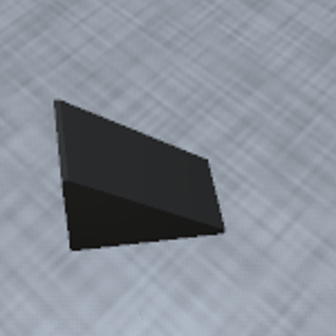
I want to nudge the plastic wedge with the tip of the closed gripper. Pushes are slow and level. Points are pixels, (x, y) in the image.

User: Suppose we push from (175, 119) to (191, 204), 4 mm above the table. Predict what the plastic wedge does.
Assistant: It slides, and turns clockwise by about 40° (seen from above).
